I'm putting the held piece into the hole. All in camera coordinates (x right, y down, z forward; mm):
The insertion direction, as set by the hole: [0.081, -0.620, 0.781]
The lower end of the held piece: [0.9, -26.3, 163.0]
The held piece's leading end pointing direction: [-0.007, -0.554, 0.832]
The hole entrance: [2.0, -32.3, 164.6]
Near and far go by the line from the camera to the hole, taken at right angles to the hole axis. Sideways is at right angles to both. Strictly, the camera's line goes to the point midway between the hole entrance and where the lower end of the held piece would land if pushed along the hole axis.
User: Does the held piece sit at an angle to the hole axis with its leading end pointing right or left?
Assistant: left
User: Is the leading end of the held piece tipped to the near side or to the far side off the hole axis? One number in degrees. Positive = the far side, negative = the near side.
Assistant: +5
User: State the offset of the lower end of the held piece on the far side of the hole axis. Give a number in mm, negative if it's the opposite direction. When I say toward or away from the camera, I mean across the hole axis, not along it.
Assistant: +3.8
